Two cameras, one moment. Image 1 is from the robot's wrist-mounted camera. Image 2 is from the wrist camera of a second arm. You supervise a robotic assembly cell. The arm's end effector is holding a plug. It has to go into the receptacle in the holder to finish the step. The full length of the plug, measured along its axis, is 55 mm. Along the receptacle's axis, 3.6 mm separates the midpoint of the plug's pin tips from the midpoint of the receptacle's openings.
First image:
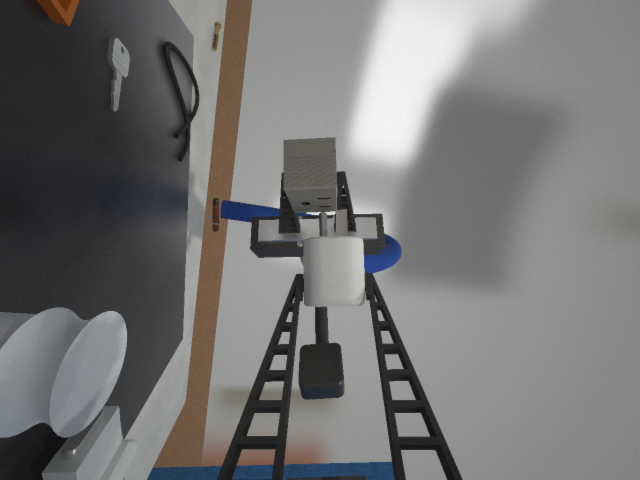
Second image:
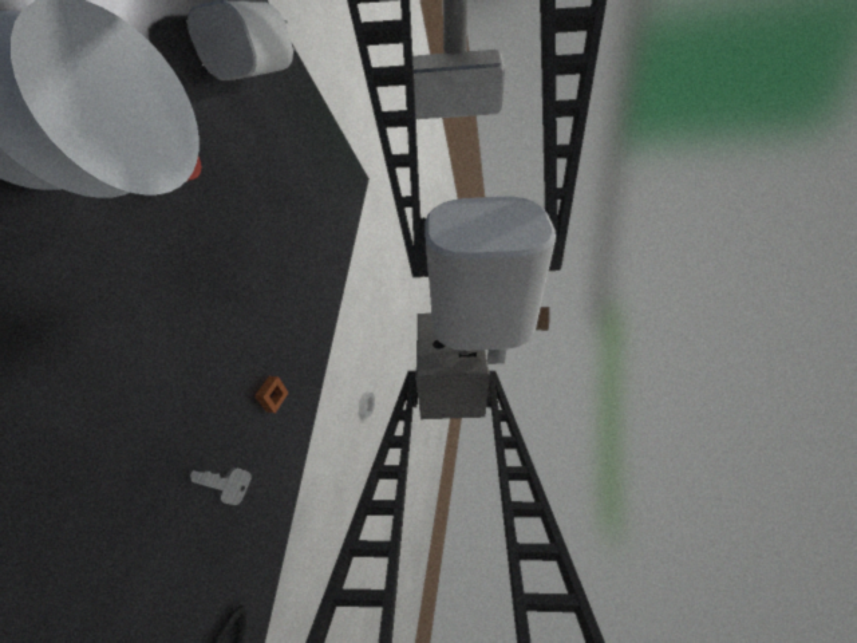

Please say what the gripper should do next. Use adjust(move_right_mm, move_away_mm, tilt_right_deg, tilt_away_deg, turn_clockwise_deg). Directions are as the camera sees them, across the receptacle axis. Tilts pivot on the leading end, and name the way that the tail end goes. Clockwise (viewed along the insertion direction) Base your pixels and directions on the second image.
adjust(-10.4, 6.5, 1, 3, 0)
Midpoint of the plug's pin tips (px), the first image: (332, 212)
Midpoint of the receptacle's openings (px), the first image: (315, 203)
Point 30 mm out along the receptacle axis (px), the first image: (316, 253)
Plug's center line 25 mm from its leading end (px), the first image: (333, 253)
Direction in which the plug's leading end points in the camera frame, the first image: [-0.02, -0.99, 0.16]
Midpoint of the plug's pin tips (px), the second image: (480, 350)
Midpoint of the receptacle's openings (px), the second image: (453, 343)
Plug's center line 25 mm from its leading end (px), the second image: (483, 302)
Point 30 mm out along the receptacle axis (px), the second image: (453, 283)
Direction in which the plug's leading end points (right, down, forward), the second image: [0.05, 0.69, 0.73]
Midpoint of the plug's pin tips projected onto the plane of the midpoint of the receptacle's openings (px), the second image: (479, 356)
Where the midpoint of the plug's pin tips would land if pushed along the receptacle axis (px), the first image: (332, 207)
